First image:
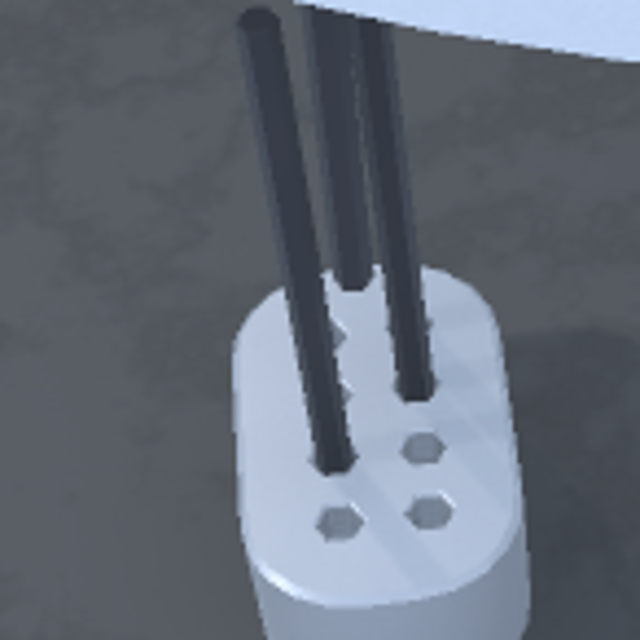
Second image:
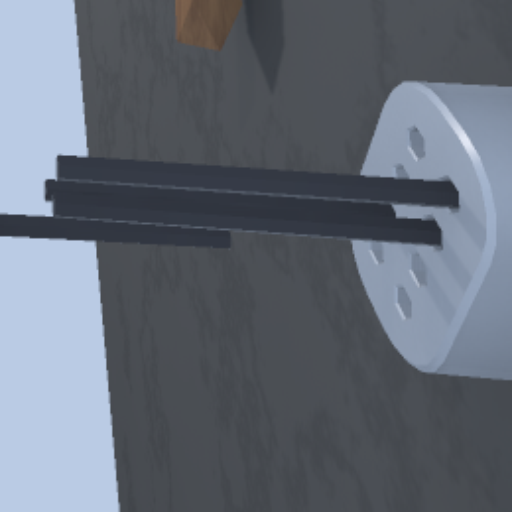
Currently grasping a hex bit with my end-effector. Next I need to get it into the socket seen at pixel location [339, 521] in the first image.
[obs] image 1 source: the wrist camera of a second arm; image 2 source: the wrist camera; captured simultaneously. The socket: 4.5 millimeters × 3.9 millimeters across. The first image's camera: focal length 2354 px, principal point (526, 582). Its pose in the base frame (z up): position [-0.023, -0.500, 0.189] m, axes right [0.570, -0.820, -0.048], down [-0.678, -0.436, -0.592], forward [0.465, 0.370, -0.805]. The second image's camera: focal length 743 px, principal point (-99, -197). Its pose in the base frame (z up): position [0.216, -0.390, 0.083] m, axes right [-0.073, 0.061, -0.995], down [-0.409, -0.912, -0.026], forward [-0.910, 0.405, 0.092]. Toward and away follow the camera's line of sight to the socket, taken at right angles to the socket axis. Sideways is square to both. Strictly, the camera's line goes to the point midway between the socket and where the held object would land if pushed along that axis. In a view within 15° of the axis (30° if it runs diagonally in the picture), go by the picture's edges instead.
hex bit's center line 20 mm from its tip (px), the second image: (97, 230)
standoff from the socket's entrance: 25.2 mm
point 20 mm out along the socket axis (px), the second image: (246, 238)

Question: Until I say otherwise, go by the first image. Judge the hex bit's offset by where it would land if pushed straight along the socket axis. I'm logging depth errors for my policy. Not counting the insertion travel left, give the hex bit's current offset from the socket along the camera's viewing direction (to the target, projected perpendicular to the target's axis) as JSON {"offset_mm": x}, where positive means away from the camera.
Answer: {"offset_mm": 5.8}

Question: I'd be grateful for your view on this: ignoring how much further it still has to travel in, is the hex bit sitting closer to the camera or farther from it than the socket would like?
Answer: farther
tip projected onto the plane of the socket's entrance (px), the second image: (399, 250)
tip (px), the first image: (354, 279)
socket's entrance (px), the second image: (375, 248)
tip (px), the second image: (228, 237)

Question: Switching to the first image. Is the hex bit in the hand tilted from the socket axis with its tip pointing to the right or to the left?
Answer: left
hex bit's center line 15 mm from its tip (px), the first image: (339, 149)
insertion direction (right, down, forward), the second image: [1.00, 0.03, -0.09]
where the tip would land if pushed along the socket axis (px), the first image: (382, 465)

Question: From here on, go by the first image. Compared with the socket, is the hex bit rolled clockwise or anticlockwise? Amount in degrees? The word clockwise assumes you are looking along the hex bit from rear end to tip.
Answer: Can't tell exactly from this view: probably between 13 deg clockwise and 15 deg anticlockwise. I'd look again from closer, or from another side.

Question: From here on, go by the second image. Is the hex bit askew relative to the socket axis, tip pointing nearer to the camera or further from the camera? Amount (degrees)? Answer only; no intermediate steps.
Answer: further, 1 deg
